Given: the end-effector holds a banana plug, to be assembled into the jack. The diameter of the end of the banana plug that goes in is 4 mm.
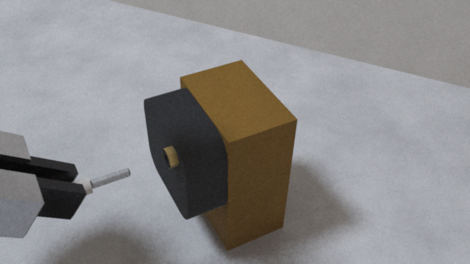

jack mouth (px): (166, 158)
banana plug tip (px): (129, 171)
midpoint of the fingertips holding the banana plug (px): (75, 191)
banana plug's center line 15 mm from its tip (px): (97, 182)
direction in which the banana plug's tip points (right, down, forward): [0.89, -0.30, 0.35]
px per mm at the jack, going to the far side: 0.5
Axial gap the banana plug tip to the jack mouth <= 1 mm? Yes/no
no
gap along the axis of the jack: 18 mm
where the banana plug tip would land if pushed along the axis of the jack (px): (167, 158)
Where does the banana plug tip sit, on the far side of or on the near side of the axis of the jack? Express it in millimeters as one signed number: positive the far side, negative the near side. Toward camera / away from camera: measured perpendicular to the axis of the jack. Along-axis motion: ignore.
-2
